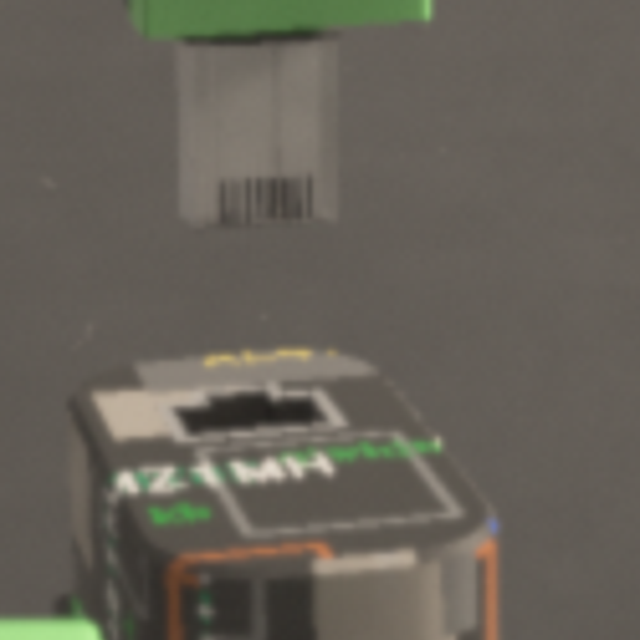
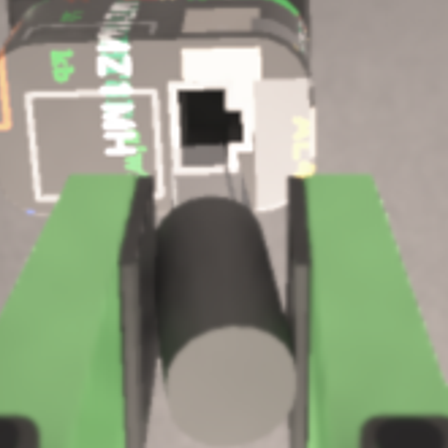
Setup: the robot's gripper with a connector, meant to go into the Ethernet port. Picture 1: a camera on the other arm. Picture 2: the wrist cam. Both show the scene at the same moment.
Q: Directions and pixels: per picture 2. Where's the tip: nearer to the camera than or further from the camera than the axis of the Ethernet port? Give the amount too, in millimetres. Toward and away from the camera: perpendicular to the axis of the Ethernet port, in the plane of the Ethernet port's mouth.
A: Further, 1.0 mm
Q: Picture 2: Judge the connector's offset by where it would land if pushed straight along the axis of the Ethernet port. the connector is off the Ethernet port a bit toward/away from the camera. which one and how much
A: away, 1.0 mm
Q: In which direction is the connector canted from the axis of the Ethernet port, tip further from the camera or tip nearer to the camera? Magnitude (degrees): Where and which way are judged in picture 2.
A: Nearer, 1°
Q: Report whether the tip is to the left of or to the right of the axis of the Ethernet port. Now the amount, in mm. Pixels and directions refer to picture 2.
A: Right, 0.2 mm
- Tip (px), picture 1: (258, 220)
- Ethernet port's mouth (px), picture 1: (250, 415)
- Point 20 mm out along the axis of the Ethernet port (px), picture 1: (245, 183)
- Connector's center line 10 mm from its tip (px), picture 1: (256, 98)
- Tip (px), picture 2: (197, 187)
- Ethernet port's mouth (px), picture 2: (203, 127)
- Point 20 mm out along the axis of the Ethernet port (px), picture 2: (195, 191)
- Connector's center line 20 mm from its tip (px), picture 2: (211, 271)
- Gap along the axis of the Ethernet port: 16.7 mm
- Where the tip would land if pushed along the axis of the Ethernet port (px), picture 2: (203, 134)
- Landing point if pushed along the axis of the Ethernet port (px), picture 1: (262, 414)
